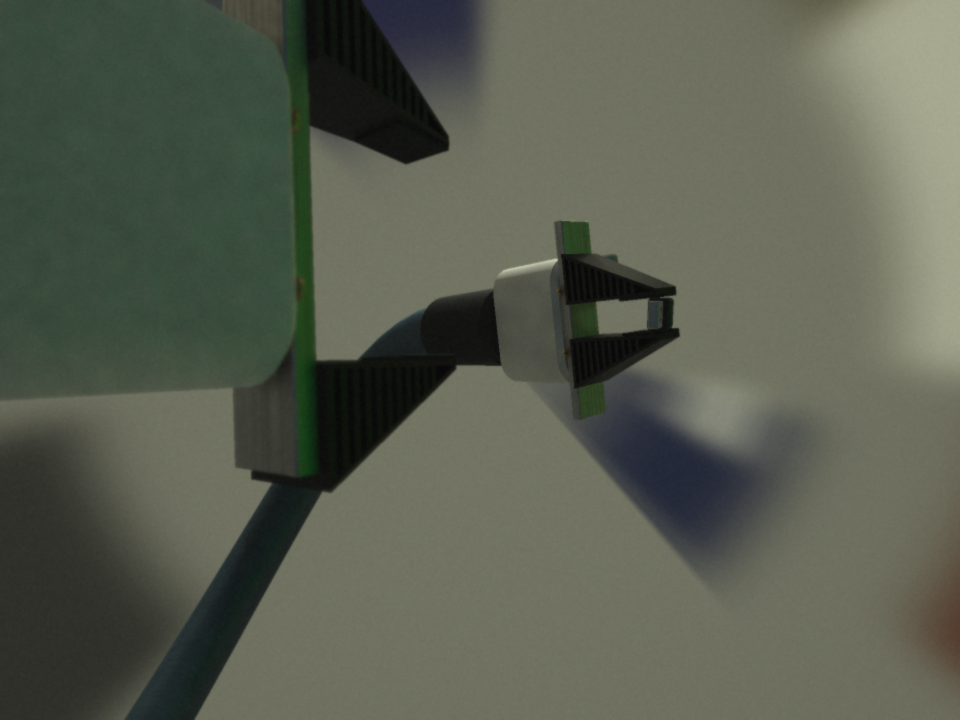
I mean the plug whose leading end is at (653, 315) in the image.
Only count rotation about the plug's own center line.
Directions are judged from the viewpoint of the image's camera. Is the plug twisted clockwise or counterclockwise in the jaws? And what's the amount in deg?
clockwise, 7°
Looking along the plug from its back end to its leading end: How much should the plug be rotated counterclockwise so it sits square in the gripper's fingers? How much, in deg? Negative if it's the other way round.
-7
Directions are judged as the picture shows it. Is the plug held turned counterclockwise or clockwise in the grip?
clockwise
